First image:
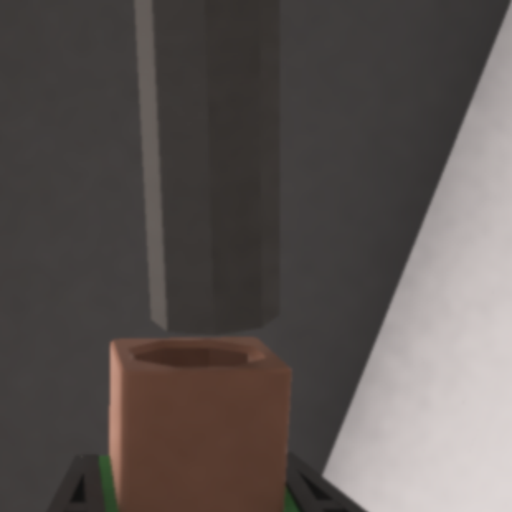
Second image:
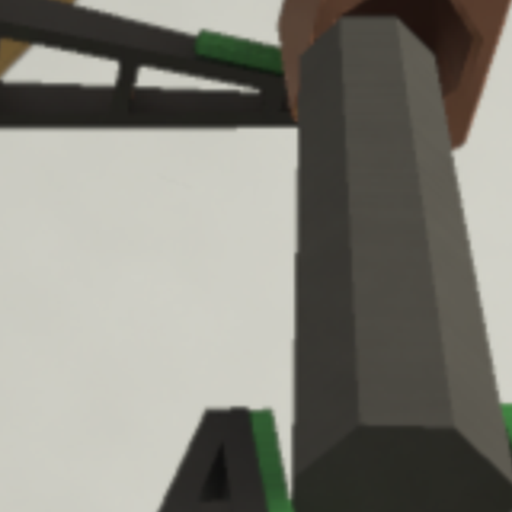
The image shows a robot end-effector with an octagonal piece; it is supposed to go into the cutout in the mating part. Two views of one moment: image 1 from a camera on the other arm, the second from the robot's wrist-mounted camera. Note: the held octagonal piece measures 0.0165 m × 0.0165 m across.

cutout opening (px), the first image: (194, 352)
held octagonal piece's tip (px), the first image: (214, 316)
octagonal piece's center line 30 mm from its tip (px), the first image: (208, 92)
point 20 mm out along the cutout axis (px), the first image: (198, 214)
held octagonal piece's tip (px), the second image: (365, 82)
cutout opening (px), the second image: (401, 55)
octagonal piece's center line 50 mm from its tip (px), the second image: (378, 240)
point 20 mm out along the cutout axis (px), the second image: (421, 122)
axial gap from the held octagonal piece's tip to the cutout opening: 6.2 mm
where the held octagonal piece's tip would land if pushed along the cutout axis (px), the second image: (360, 62)
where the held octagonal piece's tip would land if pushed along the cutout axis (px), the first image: (213, 359)
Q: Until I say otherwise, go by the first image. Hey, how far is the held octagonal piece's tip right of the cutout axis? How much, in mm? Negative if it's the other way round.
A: 2.7
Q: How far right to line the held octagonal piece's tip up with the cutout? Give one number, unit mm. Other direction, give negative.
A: -2.7
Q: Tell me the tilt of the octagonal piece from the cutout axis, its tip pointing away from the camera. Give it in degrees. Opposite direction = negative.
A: 6.5
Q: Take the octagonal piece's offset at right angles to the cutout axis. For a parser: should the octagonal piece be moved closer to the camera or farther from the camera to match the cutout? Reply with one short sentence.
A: It should be moved farther from the camera.
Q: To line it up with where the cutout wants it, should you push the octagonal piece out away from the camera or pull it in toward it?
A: Push out
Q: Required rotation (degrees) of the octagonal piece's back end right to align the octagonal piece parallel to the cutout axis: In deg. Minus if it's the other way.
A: 3.4
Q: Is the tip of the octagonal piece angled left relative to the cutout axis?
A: no
